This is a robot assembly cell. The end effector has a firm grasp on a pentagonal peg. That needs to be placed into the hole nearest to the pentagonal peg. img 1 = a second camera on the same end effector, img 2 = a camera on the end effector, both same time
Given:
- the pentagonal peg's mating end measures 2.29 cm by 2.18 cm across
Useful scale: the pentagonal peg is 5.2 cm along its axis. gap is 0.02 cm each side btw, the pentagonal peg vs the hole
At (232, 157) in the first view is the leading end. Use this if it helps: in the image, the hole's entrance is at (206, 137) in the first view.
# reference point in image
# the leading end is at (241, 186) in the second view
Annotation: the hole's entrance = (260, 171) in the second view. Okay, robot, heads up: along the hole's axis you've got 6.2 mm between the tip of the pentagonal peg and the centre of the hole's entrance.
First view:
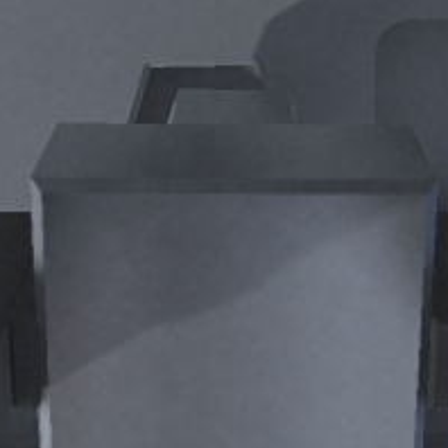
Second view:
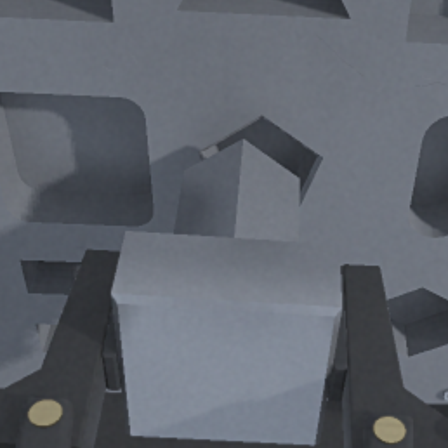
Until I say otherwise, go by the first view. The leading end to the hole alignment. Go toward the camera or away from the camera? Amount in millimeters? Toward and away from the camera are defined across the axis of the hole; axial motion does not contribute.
0 mm
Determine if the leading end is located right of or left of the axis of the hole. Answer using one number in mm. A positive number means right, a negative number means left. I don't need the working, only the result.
4
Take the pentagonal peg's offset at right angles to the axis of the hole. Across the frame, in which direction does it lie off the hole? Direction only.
right
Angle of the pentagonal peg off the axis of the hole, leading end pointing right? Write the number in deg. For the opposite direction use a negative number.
0
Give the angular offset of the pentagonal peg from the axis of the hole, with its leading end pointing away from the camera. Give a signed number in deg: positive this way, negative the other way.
0
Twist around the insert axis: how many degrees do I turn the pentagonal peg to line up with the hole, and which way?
2°, counterclockwise
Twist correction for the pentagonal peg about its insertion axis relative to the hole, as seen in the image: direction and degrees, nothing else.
counterclockwise 2°
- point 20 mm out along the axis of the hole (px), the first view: (202, 192)
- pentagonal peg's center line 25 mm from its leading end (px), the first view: (232, 236)
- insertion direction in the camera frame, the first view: [0.00, -0.25, 0.97]
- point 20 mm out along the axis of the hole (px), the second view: (256, 232)
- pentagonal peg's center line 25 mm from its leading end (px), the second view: (234, 268)
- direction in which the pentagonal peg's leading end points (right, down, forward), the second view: [0.01, -0.71, 0.70]
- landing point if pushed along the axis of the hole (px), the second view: (243, 168)
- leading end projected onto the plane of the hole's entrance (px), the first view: (232, 142)
